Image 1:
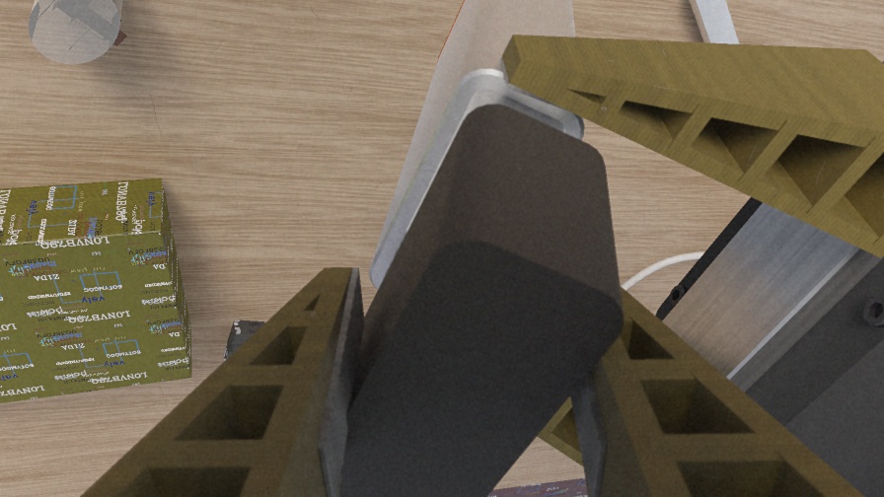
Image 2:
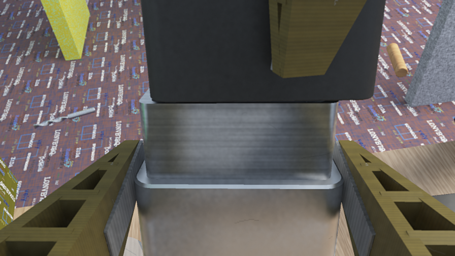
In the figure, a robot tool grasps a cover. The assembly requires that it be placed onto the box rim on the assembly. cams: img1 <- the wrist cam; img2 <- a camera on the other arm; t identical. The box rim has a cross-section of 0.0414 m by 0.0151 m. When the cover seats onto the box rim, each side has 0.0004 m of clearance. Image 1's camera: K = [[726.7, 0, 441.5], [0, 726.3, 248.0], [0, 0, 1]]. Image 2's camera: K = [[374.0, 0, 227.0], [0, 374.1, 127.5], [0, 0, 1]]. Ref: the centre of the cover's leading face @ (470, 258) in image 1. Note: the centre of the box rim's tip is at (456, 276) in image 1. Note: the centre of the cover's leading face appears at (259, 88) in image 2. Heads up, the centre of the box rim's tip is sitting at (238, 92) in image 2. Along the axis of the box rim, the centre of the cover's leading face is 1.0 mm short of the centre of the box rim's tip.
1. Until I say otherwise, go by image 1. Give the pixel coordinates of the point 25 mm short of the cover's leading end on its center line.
(450, 391)
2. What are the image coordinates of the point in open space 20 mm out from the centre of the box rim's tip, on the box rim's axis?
(439, 376)
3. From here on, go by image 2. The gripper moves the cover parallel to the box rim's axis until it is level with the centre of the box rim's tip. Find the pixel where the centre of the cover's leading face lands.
(259, 93)
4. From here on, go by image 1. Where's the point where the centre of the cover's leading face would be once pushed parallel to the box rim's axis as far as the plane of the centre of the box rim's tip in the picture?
(471, 253)
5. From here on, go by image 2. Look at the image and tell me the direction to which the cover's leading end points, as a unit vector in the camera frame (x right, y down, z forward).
[0.02, 0.93, 0.37]
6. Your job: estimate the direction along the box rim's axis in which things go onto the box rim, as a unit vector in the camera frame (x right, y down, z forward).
[0.01, 0.93, 0.37]
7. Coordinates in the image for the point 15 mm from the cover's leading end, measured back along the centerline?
(260, 17)
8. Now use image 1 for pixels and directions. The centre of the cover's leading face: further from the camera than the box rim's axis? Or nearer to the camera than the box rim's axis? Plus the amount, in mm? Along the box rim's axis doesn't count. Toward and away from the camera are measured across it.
Nearer, 4.3 mm
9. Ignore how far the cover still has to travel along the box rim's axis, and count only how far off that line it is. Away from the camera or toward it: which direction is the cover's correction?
Away from the camera.
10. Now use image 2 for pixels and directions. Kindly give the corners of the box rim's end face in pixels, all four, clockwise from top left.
(152, 84), (325, 83), (341, 103), (136, 103)
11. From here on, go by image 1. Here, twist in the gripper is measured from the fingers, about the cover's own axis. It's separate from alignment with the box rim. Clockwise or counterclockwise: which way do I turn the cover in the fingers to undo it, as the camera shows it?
counterclockwise
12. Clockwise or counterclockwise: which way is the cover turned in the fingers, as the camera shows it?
clockwise
